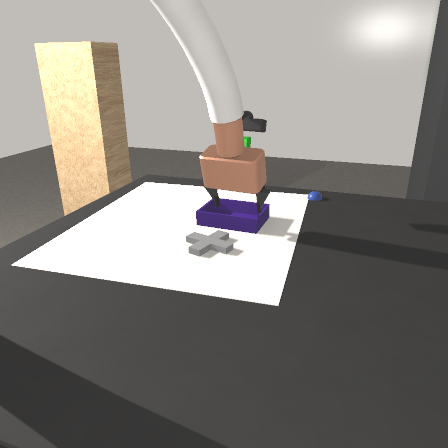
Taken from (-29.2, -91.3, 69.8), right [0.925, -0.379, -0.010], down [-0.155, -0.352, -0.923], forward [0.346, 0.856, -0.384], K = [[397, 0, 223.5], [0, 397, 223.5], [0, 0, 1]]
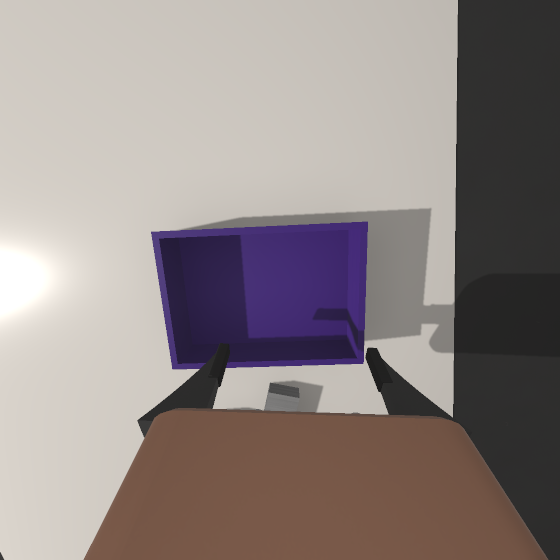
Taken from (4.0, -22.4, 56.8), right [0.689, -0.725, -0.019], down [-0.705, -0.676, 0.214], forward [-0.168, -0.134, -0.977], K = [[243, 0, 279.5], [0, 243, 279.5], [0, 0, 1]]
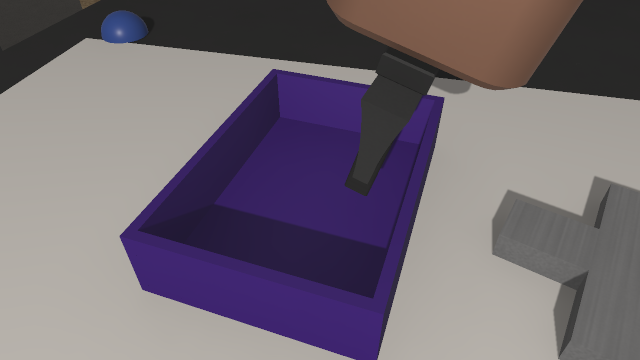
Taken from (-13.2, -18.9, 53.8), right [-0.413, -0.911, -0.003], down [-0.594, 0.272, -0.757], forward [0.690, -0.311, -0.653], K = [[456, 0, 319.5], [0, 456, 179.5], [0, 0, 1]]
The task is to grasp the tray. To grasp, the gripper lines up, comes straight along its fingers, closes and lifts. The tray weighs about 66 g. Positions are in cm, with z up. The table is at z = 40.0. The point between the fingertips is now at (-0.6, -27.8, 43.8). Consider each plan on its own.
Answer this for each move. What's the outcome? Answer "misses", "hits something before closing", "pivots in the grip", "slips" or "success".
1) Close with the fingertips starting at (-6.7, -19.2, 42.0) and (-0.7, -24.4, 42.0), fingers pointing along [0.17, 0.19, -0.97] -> success
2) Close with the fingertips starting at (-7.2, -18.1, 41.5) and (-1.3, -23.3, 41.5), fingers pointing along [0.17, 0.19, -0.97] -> success
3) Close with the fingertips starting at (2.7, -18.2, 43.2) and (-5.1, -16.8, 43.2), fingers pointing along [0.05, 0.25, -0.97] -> misses
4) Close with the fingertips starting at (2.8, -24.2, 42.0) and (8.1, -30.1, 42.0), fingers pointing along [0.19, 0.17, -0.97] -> success
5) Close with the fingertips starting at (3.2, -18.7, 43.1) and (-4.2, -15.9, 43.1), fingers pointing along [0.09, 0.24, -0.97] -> misses
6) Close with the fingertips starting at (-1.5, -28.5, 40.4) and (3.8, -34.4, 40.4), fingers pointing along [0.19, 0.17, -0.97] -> hits something before closing
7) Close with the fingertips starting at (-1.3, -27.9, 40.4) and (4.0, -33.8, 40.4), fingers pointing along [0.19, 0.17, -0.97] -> hits something before closing
